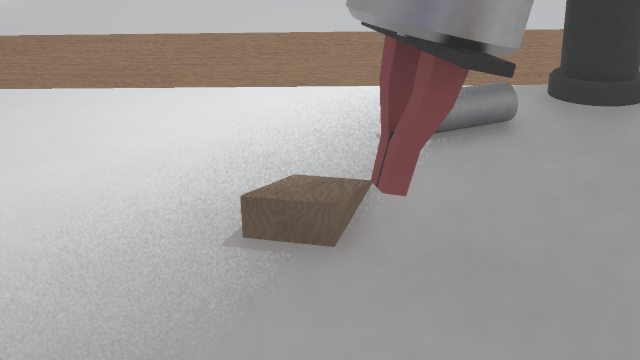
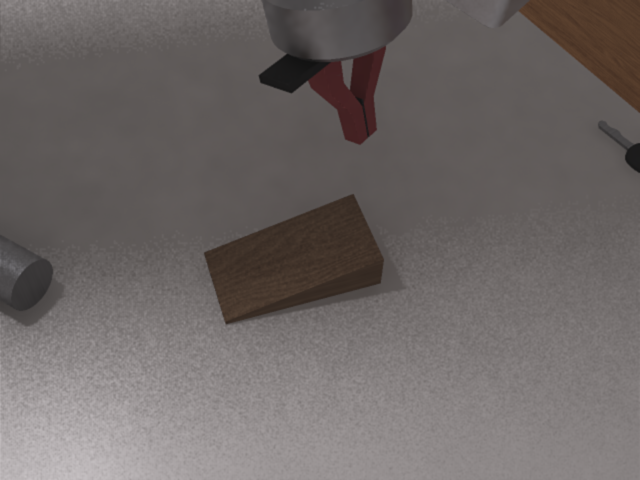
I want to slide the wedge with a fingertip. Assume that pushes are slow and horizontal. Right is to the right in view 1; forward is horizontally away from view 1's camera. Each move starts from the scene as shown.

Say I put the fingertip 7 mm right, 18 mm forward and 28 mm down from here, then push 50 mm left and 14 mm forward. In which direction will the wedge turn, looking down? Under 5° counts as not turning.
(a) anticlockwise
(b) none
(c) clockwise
c

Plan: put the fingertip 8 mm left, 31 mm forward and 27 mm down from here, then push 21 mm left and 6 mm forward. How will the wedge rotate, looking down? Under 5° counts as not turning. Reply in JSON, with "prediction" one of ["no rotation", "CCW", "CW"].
{"prediction": "CW"}

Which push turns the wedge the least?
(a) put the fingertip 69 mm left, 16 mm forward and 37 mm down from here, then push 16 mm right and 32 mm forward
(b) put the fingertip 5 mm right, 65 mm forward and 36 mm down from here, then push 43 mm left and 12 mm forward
(a)

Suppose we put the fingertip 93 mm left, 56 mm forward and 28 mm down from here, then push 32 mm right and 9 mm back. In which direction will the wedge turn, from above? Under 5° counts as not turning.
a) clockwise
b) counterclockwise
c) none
b

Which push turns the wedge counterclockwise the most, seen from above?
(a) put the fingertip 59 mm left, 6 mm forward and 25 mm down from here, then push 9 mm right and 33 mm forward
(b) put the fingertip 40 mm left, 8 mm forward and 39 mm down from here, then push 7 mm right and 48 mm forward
(b)

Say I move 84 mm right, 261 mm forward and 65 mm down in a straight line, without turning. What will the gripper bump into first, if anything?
The table

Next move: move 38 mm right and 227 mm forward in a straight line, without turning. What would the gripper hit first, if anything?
Nothing

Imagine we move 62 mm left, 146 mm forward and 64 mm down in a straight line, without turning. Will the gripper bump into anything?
Yes

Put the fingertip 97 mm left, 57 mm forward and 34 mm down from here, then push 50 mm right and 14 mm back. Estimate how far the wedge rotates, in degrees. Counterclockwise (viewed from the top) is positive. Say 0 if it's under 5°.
36

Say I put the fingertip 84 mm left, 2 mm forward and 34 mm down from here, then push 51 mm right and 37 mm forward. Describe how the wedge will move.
It slides, and turns counterclockwise by about 25° (seen from above).

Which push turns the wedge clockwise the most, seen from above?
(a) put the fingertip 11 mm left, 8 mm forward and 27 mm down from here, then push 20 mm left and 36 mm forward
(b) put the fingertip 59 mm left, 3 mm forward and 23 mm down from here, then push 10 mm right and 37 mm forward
(a)

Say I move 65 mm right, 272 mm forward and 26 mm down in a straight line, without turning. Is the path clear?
No
